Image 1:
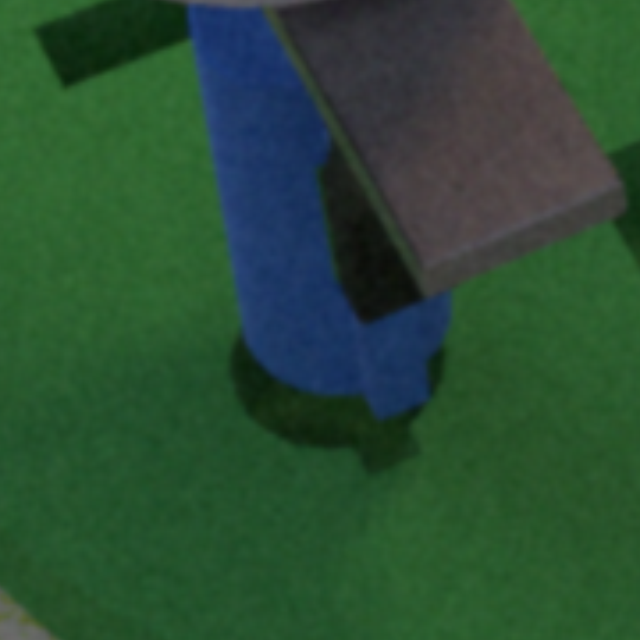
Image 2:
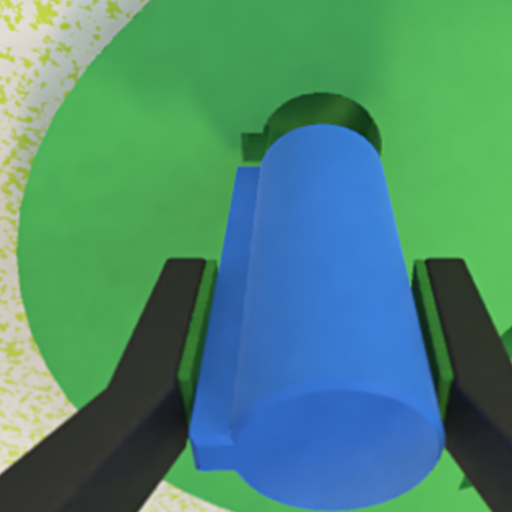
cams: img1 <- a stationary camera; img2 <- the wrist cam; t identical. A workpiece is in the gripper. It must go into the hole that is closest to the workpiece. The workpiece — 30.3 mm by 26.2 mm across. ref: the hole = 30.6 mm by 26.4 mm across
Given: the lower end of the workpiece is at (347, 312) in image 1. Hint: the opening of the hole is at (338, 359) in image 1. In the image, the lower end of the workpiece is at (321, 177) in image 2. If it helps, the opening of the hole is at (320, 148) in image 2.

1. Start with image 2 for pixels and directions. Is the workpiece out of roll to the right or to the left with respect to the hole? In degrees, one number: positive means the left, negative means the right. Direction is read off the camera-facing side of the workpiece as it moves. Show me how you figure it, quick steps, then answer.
Across its tip, its midline runs from (253, 178) to (389, 176)
Matched to the hole, that would run from (253, 178) to (389, 176)
So it's rolled about 0°
Answer: 0

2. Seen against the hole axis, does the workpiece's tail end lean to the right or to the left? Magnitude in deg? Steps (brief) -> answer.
Tip at (321, 177)
50 mm back along its center line: (332, 376)
If it were straight, that would be at (324, 375)
The difference has a component of 7.7 px to the right
At about 7.36 px/mm, that's 7.7 / 7.36 = 1.0 mm
Its tail end leans asin(1.0 / 50) = 1° that way, so its tip points to the left
Answer: Right, 1 degree

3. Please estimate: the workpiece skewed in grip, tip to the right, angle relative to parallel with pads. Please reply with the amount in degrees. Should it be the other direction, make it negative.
-1

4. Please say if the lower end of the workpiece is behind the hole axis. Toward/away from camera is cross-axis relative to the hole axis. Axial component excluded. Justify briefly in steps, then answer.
Image 2: tip at (321, 177), hole at (320, 148)
Image 1: tip at (347, 312), hole at (338, 359)
Let g be the gap along the axis, d the offset away from image 2's camera, and s the offset to the right in image 2
s ≈ 0.0 mm
In image 2 it looks 6.2 mm out along the axis: 0.49 g + 0.87 d = 6.2
In image 1 it looks 2.0 mm across the axis (right is positive): 0.95 d - 0.31 s = 2.0
Solving: g = 8.9 mm, d = 2.1 mm
Answer: Yes
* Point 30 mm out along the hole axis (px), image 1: (318, 221)
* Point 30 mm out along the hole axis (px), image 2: (321, 231)
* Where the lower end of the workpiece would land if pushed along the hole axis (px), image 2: (320, 156)
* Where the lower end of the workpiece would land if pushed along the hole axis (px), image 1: (353, 352)

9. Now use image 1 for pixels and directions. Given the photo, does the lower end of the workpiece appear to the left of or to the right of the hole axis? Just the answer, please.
Right

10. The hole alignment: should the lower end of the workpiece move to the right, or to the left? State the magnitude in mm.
Left, 2.0 mm

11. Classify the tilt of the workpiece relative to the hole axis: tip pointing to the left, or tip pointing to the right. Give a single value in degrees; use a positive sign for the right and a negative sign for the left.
0
